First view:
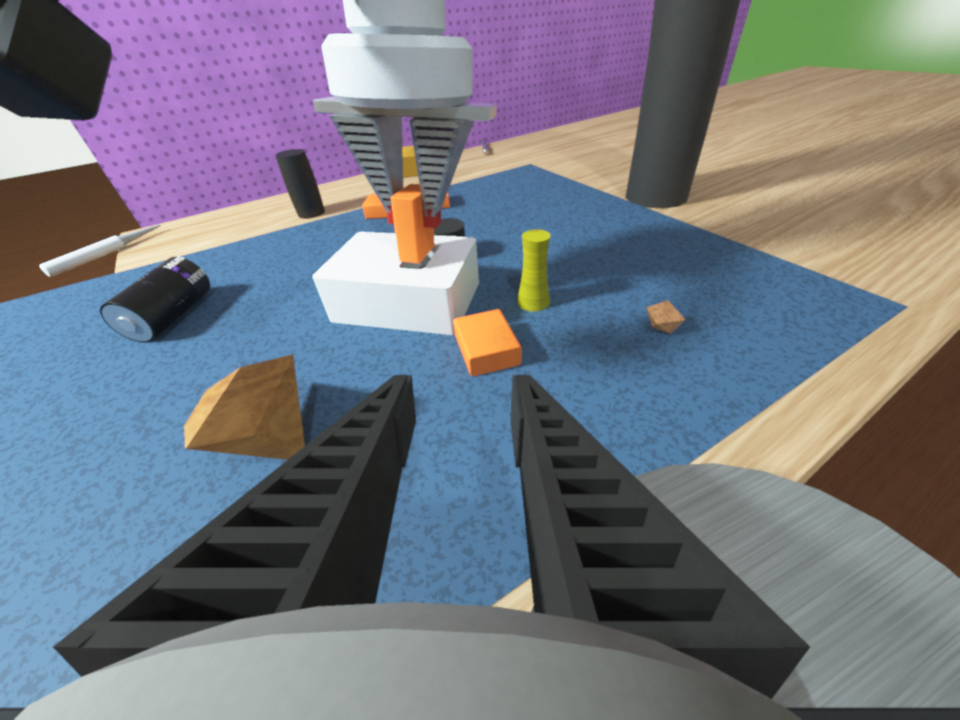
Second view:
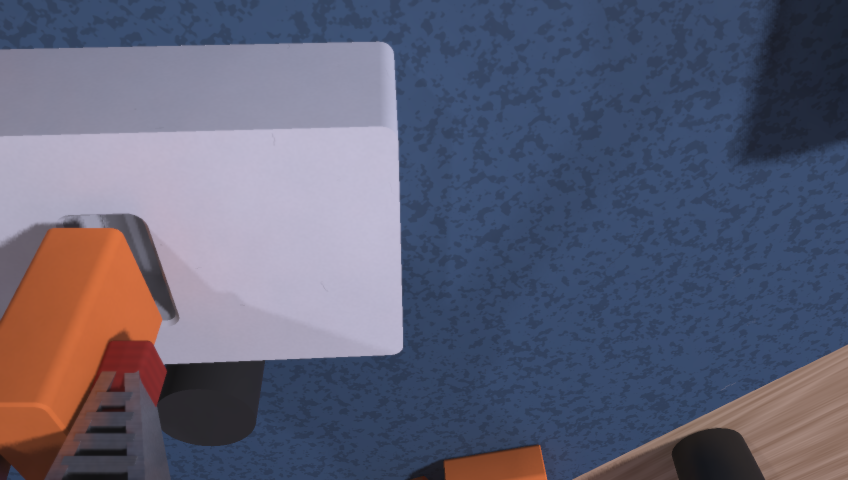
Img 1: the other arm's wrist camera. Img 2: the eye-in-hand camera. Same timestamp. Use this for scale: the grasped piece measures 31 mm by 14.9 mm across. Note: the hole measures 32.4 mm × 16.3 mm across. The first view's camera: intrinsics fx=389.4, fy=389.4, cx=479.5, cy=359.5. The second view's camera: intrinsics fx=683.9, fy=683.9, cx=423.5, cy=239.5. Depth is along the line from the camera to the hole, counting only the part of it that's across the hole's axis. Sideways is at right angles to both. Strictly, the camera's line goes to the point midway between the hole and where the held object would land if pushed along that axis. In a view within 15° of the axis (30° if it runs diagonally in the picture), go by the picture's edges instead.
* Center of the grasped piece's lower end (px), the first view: (417, 253)
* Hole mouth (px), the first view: (419, 256)
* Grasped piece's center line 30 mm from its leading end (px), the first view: (413, 206)
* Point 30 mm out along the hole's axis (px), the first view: (411, 211)
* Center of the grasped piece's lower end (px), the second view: (109, 277)
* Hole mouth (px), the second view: (121, 275)
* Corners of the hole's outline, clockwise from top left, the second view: (57, 219), (139, 216), (177, 323), (106, 326)
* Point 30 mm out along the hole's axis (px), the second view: (77, 389)
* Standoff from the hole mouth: 3.9 mm
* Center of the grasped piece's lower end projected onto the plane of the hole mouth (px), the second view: (114, 264)
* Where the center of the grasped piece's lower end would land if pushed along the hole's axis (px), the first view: (418, 258)

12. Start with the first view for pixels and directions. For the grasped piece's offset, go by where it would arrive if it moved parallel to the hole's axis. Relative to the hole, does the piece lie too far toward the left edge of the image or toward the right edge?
It lies too far toward the left edge.

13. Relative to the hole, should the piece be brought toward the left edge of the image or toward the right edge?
It should be brought toward the right edge.

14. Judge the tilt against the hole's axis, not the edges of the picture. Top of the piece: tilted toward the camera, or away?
Away

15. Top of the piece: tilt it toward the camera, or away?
Toward

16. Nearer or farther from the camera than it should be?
nearer

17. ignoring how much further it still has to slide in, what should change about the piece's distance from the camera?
make it farther

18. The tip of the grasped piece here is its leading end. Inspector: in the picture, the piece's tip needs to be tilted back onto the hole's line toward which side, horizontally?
Right

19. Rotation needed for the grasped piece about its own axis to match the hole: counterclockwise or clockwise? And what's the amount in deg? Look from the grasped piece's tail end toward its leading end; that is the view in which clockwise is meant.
0°

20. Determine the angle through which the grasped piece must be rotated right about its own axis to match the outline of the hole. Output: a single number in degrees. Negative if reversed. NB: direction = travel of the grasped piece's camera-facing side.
0

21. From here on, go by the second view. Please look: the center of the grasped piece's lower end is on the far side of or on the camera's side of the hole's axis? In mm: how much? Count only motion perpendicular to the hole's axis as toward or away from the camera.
Camera's side, 2.5 mm
